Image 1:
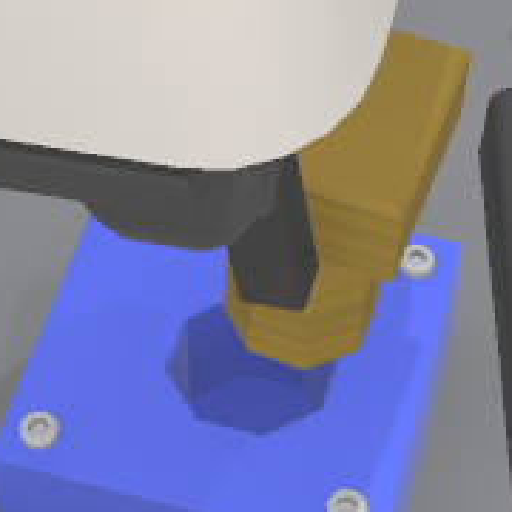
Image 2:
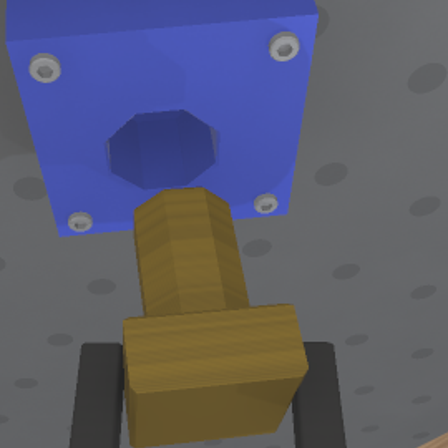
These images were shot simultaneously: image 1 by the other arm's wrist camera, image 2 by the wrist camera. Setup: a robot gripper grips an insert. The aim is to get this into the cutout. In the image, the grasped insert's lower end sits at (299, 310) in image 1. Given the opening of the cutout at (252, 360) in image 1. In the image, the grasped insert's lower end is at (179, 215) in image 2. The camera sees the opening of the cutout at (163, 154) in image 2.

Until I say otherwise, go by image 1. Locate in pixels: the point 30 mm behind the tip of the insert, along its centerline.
(315, 163)

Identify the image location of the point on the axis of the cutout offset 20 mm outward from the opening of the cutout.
(251, 272)

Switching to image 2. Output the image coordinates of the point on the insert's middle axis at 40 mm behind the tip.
(210, 399)

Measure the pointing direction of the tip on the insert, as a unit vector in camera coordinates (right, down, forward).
[-0.14, -0.88, 0.46]

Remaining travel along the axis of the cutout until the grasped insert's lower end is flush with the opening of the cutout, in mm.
11.2 mm

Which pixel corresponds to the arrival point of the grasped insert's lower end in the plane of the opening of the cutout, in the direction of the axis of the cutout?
(174, 173)

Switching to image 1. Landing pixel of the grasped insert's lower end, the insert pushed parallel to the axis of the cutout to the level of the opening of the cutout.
(298, 358)

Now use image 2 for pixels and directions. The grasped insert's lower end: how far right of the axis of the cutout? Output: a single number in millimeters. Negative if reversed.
1.8

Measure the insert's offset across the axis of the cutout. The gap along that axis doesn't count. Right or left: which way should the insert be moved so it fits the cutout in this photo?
left

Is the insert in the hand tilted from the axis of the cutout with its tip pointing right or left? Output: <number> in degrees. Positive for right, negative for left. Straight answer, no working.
-1

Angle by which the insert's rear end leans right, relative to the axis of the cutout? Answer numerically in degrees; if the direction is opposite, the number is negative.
1

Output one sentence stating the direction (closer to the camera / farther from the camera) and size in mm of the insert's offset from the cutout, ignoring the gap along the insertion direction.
The insert is 6.0 mm farther from the camera.

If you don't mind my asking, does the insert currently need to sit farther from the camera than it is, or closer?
closer

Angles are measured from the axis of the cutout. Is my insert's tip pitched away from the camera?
No.
